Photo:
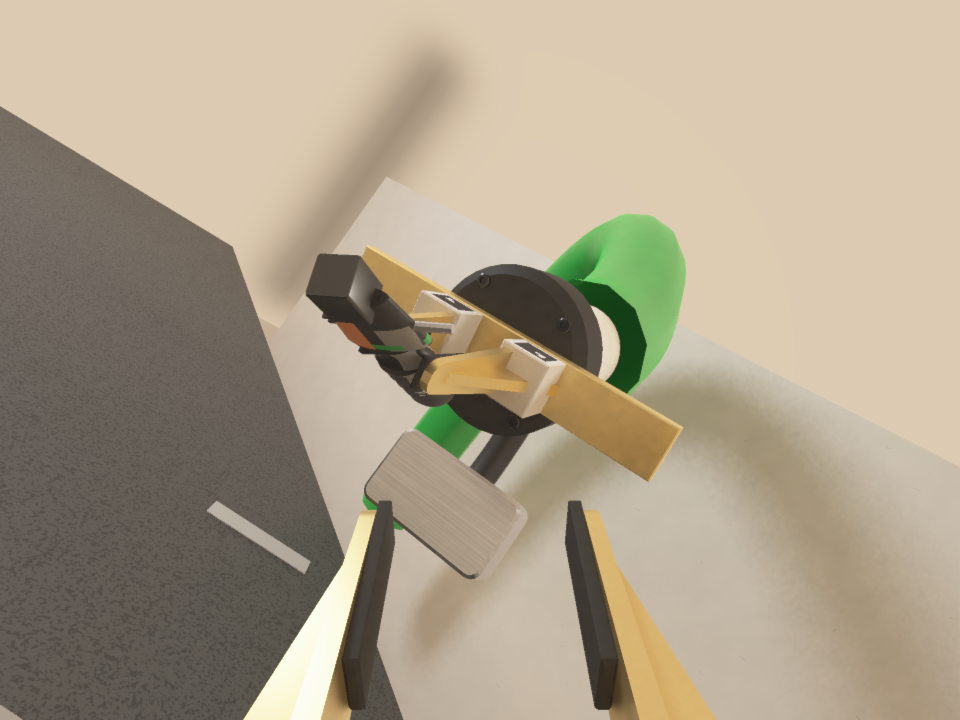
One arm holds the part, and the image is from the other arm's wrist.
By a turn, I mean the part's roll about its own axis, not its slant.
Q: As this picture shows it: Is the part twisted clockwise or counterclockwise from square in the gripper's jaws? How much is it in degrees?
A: counterclockwise, 25 degrees
